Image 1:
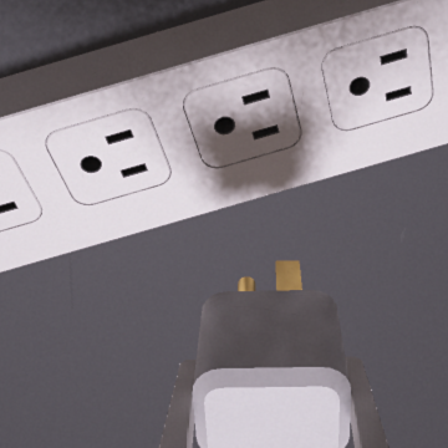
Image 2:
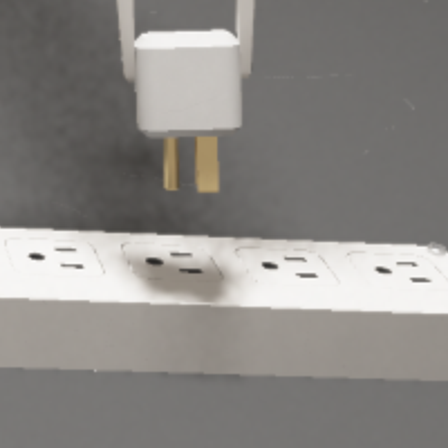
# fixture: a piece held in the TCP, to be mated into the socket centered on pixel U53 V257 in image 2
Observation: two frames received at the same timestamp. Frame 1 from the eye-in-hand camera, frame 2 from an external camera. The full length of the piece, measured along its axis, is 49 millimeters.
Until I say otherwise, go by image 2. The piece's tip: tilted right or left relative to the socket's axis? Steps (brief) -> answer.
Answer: Tip at x=190, y=188
30 mm back along its center line: x=187, y=94
If it were straight, that would be at x=204, y=99
The difference has a component of 15.9 px left
At about 3.22 px/mm, that's 15.9 / 3.22 = 4.9 mm
Its tail end leans asin(4.9 / 30) = 9° that way, so its tip points right
Answer: right

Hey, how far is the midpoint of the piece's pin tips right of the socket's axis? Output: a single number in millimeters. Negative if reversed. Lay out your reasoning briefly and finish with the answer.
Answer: Tip at x=190, y=188, socket at x=53, y=257
Gap along the axis ≈ 38.3 mm
Pushed straight in, it lands at x=174, y=298
Its miss has a component of 125.3 px right
Scale that way ≈ 3.05 px/mm
Offset = 125.3 / 3.05 = 41.1 mm
Answer: 41.1

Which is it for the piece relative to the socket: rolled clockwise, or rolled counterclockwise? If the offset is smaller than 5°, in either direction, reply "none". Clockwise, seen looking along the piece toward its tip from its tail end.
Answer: clockwise

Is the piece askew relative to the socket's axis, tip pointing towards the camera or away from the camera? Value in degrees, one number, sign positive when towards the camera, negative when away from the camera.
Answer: 10

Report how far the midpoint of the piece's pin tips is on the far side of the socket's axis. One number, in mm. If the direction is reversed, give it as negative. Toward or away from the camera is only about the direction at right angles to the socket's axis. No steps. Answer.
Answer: -17.2

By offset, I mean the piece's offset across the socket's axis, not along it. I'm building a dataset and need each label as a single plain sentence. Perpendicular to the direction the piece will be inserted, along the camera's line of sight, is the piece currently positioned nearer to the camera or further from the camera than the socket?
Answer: It is positioned nearer to the camera.

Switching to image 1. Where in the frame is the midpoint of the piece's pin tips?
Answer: x=268, y=282

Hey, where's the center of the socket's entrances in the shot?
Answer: x=110, y=158

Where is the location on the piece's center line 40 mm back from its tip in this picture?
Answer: x=271, y=391

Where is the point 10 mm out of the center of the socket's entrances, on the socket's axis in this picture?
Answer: x=109, y=179

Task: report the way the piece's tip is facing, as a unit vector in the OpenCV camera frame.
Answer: [0.02, -0.42, 0.91]

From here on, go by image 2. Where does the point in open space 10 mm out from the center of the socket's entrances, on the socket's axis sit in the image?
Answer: x=57, y=229

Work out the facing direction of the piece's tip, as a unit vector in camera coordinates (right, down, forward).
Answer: [0.04, 1.00, 0.07]

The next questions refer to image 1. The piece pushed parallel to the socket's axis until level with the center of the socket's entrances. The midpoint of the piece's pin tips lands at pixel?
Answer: x=247, y=194

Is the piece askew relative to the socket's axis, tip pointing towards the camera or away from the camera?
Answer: away

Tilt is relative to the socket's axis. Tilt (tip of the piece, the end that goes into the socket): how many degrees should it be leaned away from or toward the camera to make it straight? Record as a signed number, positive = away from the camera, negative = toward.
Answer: -11°
